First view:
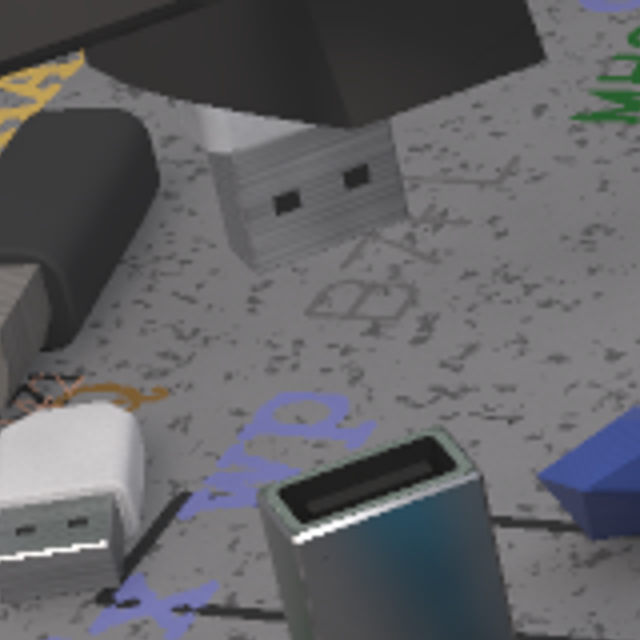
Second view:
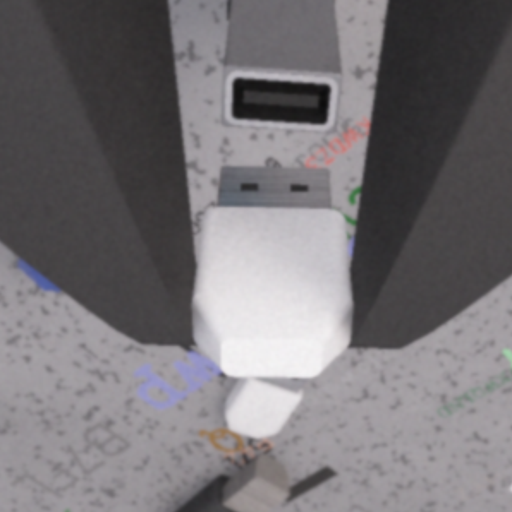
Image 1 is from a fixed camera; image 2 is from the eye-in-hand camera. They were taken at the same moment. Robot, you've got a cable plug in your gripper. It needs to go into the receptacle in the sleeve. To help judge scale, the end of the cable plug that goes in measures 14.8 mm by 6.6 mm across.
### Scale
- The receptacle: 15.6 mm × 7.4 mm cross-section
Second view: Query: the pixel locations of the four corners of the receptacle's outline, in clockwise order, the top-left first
(232, 76), (332, 83), (327, 125), (230, 119)
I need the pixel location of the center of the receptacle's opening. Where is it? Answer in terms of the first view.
(367, 479)
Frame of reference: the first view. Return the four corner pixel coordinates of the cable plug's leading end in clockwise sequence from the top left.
(227, 247), (381, 191), (412, 219), (256, 277)
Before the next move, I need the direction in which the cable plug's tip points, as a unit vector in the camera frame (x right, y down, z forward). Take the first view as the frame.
[0.14, 0.77, 0.62]
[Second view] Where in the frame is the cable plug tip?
(274, 186)
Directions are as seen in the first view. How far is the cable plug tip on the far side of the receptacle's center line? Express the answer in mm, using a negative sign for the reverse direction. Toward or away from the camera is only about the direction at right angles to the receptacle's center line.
0.6
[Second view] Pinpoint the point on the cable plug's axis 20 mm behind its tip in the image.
(273, 273)
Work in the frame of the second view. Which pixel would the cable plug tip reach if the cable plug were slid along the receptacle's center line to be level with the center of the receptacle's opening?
(276, 103)
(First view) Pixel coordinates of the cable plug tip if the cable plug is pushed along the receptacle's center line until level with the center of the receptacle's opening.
(373, 474)
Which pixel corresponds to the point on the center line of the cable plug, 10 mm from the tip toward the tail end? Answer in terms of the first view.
(296, 129)
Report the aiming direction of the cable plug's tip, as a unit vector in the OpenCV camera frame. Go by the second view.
[-0.01, -0.62, 0.78]
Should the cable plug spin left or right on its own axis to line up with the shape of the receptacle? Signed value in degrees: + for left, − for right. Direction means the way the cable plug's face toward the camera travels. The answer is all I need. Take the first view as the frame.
3
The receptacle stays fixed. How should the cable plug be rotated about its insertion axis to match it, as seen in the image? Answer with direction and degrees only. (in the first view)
clockwise 3 degrees
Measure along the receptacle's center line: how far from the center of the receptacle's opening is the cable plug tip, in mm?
24.7 mm
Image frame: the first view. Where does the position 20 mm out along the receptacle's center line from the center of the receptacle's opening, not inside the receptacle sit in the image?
(324, 285)
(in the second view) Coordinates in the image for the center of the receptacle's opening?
(280, 101)
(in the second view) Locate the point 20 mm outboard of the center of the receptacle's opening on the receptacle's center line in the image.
(280, 166)
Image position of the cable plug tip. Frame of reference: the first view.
(319, 233)
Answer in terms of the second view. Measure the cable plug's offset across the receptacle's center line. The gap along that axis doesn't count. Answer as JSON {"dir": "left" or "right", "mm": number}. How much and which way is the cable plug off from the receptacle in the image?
{"dir": "left", "mm": 0.8}
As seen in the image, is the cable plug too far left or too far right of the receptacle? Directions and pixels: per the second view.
Too far left
